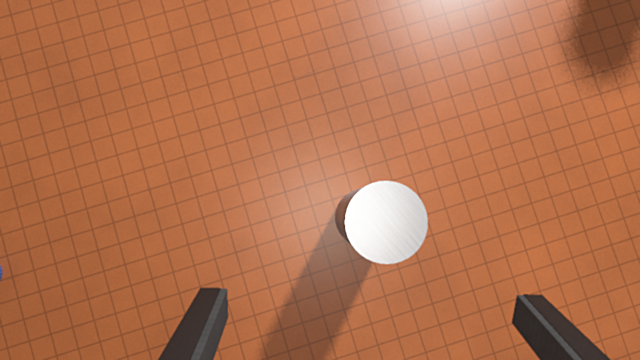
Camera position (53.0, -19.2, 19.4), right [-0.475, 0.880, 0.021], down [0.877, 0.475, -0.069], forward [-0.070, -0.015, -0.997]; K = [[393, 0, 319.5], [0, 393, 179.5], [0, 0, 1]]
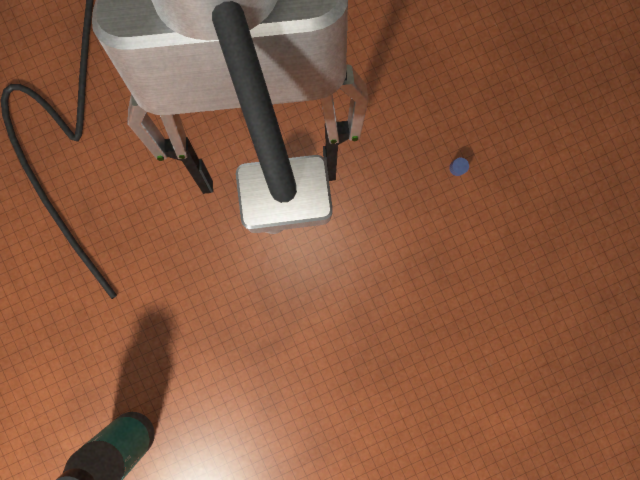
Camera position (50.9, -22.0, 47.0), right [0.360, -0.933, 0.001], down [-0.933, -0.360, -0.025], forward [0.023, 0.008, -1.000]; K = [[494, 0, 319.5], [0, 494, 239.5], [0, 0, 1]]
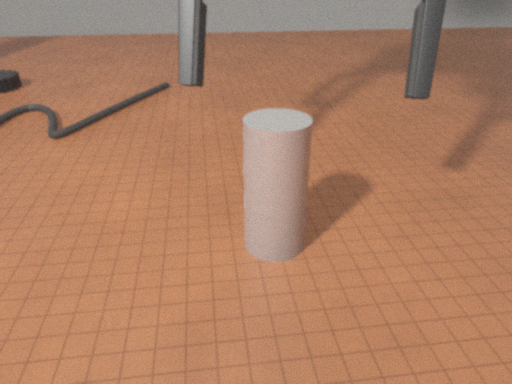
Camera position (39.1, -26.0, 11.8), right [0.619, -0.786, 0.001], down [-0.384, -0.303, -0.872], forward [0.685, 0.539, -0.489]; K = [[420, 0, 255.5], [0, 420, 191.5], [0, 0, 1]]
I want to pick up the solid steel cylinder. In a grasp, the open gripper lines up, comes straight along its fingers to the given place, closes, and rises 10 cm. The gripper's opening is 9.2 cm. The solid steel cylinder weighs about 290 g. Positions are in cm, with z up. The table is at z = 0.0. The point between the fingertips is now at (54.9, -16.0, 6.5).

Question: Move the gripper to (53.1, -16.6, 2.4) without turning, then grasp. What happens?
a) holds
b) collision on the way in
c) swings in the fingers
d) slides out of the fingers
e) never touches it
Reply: a

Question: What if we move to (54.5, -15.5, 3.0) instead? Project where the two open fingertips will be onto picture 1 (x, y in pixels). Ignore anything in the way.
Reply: (262, 280) and (485, 285)
